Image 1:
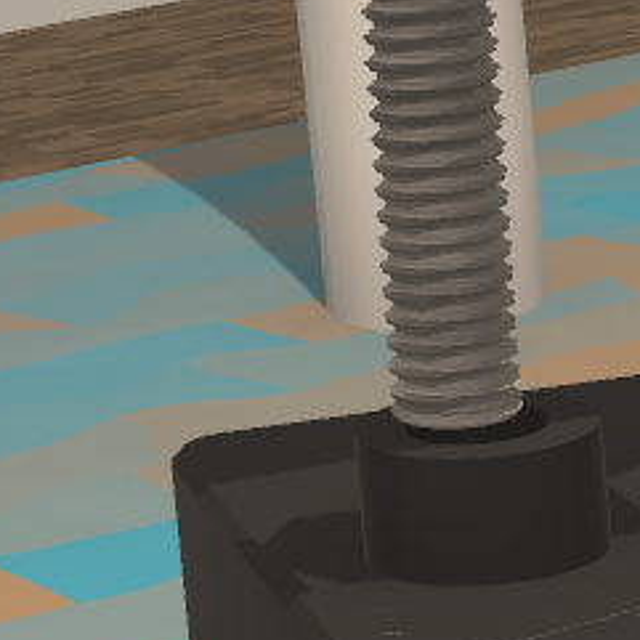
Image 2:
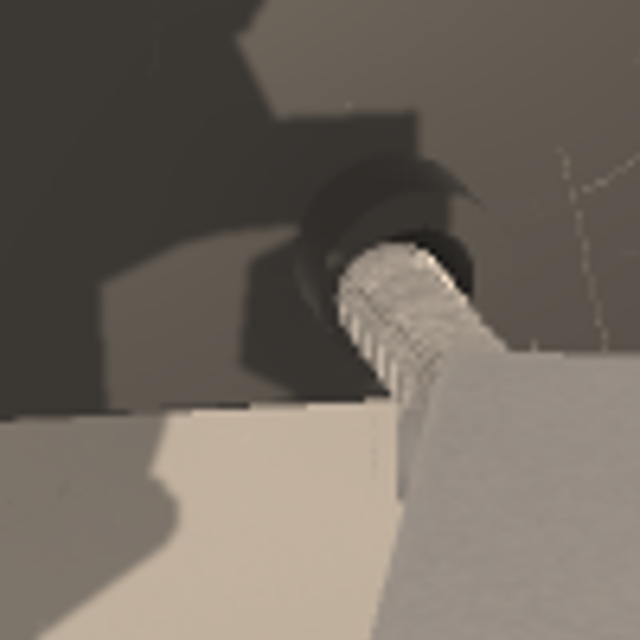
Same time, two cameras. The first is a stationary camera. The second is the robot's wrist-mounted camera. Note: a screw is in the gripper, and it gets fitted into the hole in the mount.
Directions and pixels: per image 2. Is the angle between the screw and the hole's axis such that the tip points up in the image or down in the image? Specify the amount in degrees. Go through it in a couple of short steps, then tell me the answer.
Tip at [388, 292]
10 mm back along its center line: [422, 336]
If it were straight, that would be at [421, 338]
The difference has a component of 1.8 px up in the image
At about 10.57 px/mm, that's 1.8 / 10.57 = 0.2 mm
Its back end leans asin(0.2 / 10) = 1° that way, so its tip points down in the image
=> 1° down

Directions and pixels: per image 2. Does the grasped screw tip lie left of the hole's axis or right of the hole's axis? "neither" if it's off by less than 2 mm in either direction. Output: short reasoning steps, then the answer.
Tip at [388, 292], hole at [418, 284]
Gap along the axis ≈ 0.2 mm
Pushed straight in, it lands at [387, 291]
Its miss has a component of 30.9 px left
Scale that way ≈ 10.85 px/mm
Offset = 30.9 / 10.85 = 2.8 mm
=> left

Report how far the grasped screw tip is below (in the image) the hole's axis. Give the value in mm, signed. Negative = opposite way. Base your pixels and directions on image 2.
0.2

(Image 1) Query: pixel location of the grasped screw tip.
[457, 412]

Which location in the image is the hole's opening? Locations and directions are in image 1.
[476, 423]

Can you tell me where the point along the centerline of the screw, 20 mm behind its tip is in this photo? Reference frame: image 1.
[438, 149]

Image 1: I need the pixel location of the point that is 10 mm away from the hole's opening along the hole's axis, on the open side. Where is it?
[464, 291]

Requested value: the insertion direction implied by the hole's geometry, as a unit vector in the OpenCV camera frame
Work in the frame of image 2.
[-0.38, -0.31, 0.87]

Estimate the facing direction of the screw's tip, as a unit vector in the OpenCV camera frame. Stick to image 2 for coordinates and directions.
[-0.38, -0.29, 0.88]

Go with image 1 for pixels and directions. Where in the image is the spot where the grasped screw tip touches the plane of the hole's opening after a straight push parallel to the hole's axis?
[457, 415]
